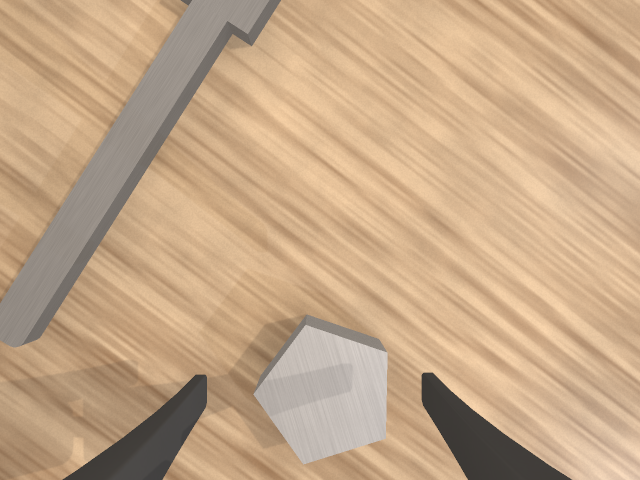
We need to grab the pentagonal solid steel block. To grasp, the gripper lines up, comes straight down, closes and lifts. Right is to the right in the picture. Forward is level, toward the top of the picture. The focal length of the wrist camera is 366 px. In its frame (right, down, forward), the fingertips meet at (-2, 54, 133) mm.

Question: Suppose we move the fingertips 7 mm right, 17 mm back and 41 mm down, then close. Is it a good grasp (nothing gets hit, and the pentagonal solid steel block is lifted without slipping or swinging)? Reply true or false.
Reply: true

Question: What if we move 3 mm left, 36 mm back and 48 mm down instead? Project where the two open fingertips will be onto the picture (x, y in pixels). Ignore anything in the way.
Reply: (230, 420) and (388, 419)

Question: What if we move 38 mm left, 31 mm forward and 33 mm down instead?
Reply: (144, 290) and (317, 289)

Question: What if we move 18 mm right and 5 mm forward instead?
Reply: (257, 375) and (471, 373)

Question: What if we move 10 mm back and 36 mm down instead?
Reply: (230, 378) and (398, 377)
